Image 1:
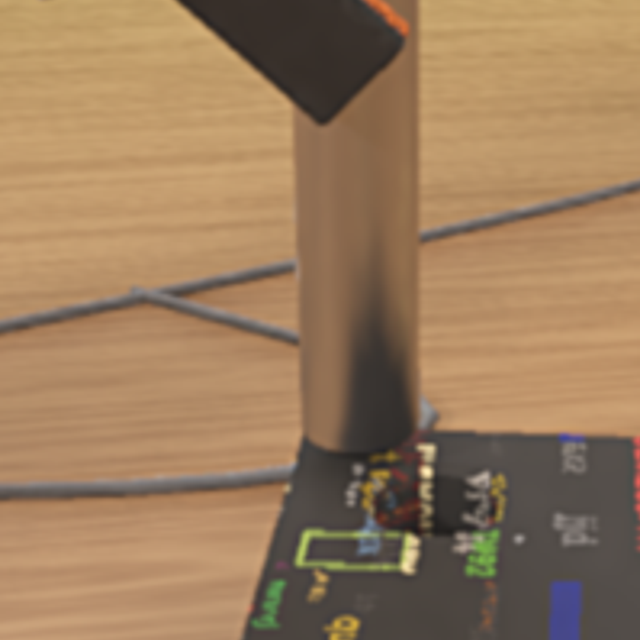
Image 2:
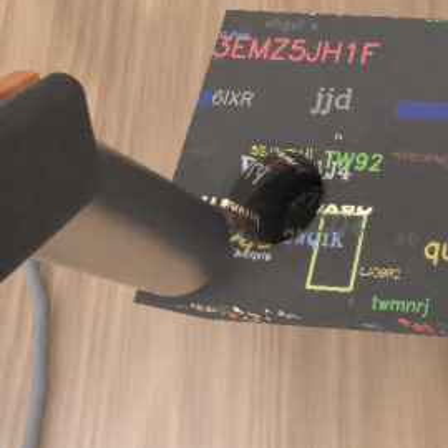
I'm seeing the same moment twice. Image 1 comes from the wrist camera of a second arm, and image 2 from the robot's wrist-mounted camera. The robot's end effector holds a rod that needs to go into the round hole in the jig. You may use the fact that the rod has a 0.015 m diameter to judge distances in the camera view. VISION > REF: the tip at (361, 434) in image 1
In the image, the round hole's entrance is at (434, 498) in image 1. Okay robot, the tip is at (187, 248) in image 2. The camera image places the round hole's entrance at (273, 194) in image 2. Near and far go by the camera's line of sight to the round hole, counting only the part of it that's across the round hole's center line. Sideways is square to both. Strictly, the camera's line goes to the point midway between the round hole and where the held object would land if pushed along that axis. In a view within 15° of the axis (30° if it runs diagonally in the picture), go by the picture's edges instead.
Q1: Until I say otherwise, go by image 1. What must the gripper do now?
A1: Swing the rod's tail end 3° further from the camera, pivoting on its tip. Shift the rod 9.0 mm to the right and 11.2 mm nearer to the camera. Then slide it straight in.
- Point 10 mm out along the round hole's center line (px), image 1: (434, 423)
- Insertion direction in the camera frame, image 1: [-0.01, 0.94, 0.35]
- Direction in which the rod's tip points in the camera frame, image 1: [-0.02, 0.92, 0.40]
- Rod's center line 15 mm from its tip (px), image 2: (138, 228)
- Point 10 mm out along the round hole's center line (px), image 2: (246, 178)
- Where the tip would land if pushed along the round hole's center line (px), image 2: (196, 252)
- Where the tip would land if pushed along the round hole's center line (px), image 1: (361, 455)
